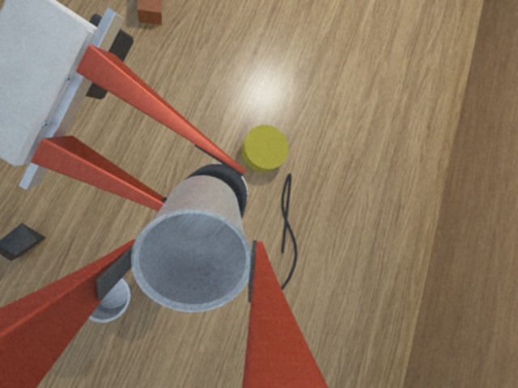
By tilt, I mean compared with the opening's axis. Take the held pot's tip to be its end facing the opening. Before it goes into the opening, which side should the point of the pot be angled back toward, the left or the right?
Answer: It should be angled back toward the right.
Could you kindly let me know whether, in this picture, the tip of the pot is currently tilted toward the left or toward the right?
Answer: The tip is tilted toward the left.
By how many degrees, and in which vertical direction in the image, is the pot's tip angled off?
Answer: 9° up
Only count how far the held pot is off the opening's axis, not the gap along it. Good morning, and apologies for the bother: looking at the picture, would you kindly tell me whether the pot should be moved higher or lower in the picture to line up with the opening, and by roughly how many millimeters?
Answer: Lower, by 3.7 mm
